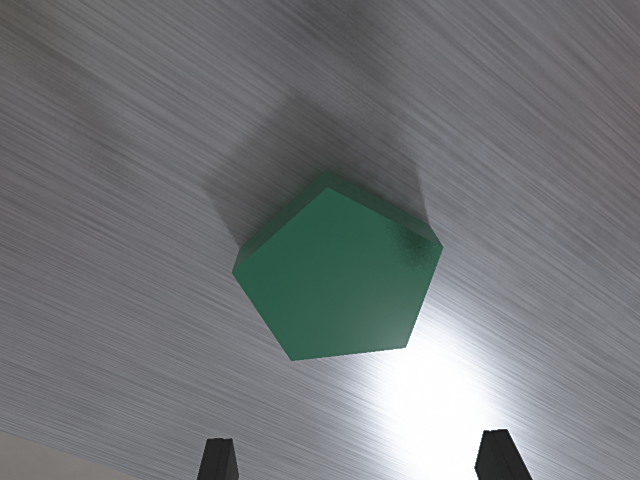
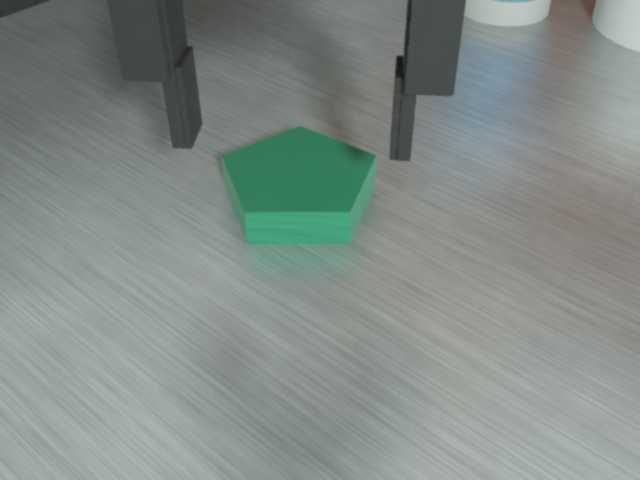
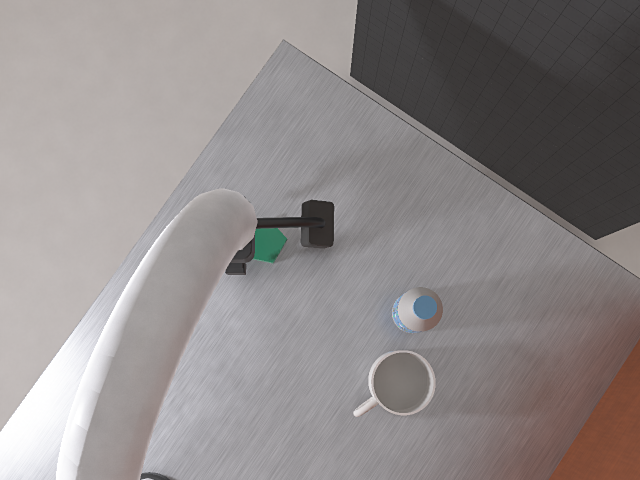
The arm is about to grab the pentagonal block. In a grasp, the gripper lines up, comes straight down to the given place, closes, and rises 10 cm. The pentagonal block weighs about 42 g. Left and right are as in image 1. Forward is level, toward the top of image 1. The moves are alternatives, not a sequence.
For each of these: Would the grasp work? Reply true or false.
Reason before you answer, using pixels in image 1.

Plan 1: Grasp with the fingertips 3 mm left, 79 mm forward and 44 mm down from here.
Open fingertips: [226, 137] and [460, 132]
Their height above the table: 6 mm
Way in: clear.
Between the pads: nothing. They close 4 mm to the side of it.
Answer: false

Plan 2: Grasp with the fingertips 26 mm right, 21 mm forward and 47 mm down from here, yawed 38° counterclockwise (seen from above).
Open fingertips: [343, 342] and [502, 241]
Their height above the table: 4 mm
Way in: a finger hits the pentagonal block at [335, 356].
Answer: false

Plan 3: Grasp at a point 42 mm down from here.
Open fingertips: [254, 351] and [436, 346]
Their height above the table: 9 mm
Way in: clear.
The fingers overlap it by 8 mm from their tips.
Width at the pads: 42 mm
Once gripped, the pads press on it about 20° from head-on.
Weight: about 42 g
Center of mass: [338, 275], 27 mm horizontally from the middle of where it's gripped
The pads can hold that.
Answer: true

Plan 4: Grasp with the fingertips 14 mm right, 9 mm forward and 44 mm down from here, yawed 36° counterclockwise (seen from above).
Open fingertips: [312, 369] and [467, 278]
Their height above the table: 7 mm
Way in: clear.
The fingers overlap it by 9 mm from their tips.
They meet a corner or a slope.
That's too steep for friction to hold.
Answer: false

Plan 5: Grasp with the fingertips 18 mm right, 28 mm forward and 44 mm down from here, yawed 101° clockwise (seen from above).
Open fingertips: [374, 355] and [427, 190]
Their height above the table: 7 mm
Way in: clear.
The fingers overlap it by 9 mm from their tips.
Width at the pads: 50 mm
Once gripped, the pads press on it about 20° from head-on.
Weight: about 42 g
Center of mass: [338, 275], 22 mm horizontally from the middle of where it's gripped
The pads can hold that.
Answer: true
